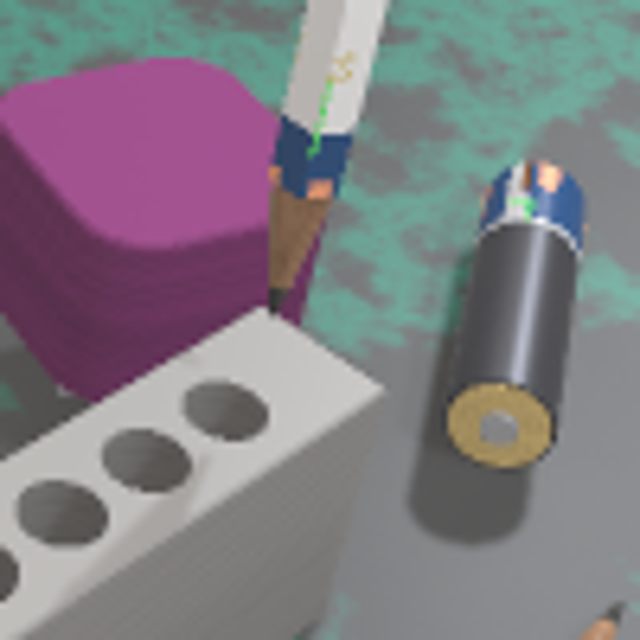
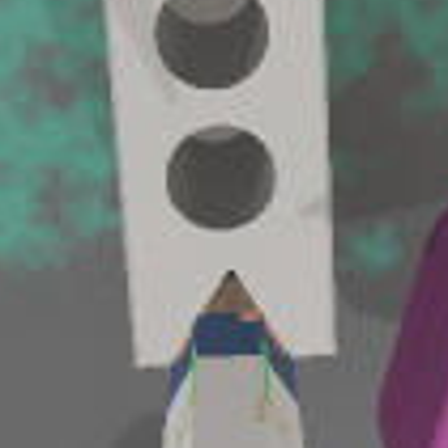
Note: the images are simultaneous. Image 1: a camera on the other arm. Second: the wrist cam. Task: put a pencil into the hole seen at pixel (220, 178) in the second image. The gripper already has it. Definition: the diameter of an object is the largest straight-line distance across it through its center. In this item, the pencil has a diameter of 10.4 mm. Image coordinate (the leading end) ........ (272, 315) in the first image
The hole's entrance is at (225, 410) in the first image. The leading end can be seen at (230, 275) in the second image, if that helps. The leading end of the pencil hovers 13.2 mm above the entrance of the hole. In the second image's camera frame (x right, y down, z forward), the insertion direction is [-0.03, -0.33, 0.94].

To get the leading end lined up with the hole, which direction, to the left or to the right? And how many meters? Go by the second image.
0.000 m
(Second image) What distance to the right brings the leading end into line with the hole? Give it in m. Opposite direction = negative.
0.000
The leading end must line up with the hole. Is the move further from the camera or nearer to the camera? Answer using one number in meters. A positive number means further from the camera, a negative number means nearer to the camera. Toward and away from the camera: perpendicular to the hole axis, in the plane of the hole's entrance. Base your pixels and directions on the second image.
-0.006
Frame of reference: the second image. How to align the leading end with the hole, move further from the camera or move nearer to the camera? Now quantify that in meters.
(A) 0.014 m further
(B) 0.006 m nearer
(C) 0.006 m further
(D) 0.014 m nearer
B
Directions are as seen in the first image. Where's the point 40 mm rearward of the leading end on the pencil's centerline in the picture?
(331, 72)
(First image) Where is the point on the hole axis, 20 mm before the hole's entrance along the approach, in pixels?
(252, 295)
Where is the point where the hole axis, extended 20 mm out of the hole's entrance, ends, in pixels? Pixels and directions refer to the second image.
(225, 238)
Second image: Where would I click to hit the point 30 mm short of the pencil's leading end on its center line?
(232, 389)
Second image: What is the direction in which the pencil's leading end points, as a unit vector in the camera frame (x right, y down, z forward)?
[0.00, -0.30, 0.95]
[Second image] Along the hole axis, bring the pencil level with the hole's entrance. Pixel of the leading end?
(227, 233)
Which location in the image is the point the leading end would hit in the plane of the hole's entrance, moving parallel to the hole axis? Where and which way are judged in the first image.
(254, 390)
